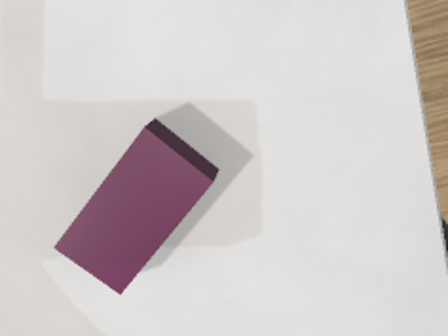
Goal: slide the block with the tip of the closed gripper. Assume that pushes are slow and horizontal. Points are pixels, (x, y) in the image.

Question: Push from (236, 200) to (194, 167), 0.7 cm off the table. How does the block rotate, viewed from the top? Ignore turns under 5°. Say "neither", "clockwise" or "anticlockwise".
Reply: anticlockwise
